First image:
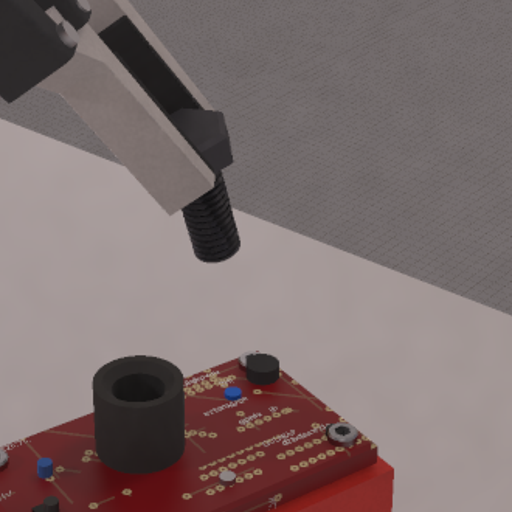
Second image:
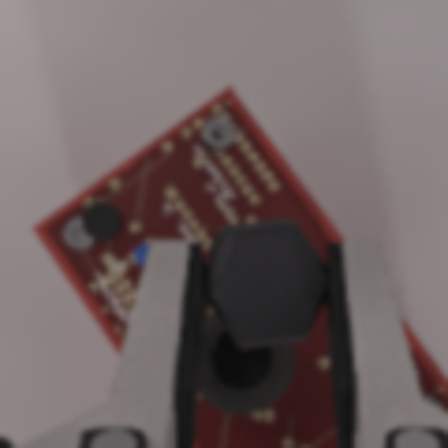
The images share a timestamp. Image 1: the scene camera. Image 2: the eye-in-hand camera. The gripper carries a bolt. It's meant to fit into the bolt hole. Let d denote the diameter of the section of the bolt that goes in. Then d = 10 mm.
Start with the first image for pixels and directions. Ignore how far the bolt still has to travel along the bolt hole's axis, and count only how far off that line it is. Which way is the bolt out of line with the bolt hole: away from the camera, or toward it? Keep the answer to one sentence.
It is out of line toward the camera.
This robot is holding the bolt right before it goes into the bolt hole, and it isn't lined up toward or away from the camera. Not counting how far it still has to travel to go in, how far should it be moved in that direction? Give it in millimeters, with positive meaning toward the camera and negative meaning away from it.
-1 mm
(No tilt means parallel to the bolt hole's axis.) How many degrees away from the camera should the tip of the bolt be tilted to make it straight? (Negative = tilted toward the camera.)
-9°
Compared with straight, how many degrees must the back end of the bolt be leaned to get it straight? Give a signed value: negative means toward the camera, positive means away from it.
+9°
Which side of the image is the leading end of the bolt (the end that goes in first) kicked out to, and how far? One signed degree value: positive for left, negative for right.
-12°
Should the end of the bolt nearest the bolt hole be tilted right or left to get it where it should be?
left
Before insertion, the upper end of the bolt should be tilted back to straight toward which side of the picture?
Right
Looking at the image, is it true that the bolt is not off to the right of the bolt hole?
No
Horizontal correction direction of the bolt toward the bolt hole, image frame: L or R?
L
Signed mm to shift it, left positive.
17 mm
